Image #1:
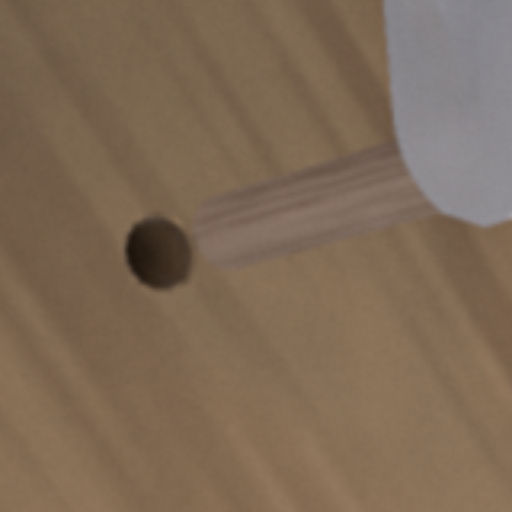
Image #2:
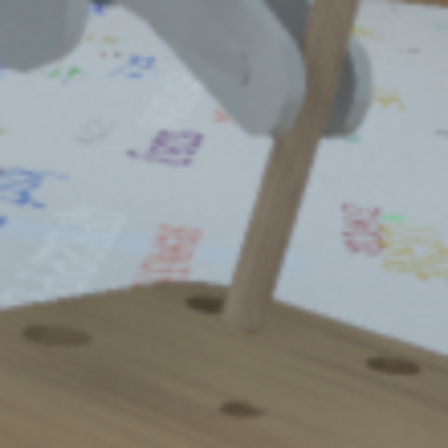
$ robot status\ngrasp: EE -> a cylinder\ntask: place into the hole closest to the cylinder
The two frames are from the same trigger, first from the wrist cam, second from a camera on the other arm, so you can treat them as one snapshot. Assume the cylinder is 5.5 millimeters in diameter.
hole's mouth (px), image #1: [161, 252]
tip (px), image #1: [219, 234]
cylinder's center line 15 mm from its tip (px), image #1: [372, 189]
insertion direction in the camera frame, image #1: [-0.69, 0.14, 0.71]
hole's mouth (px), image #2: [240, 408]
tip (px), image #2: [240, 326]
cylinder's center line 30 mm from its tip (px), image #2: [311, 88]
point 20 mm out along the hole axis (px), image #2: [261, 252]
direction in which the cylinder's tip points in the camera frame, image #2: [-0.27, 0.96, 0.11]
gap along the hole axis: 11 mm
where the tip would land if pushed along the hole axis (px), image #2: [229, 409]
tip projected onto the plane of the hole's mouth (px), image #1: [143, 257]
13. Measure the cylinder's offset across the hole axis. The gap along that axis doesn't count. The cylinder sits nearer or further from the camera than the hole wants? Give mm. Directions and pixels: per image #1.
Nearer, 2 mm.
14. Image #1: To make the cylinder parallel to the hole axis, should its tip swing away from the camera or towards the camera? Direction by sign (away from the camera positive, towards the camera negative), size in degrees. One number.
+11.5
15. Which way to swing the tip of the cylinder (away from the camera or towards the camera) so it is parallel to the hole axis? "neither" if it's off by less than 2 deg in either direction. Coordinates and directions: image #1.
away
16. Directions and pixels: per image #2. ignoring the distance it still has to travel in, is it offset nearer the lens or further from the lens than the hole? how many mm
nearer the lens, 1 mm
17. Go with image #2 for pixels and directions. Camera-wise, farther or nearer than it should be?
Nearer
